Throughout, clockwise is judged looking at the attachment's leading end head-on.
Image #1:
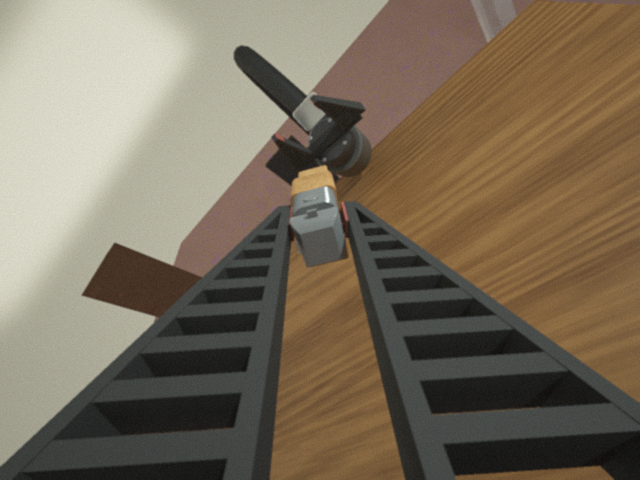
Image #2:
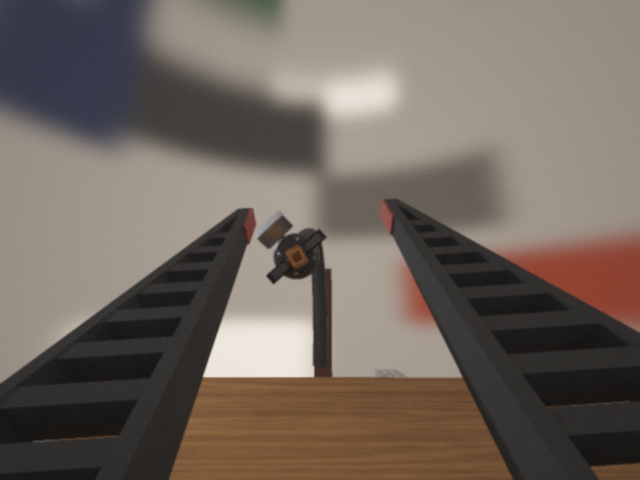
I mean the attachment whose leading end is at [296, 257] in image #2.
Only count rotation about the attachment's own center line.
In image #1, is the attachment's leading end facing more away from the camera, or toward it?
Away

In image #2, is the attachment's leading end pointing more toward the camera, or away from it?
Toward

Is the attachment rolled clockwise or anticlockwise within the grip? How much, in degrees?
12 degrees clockwise

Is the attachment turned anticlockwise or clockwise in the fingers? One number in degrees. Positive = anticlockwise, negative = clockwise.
-12
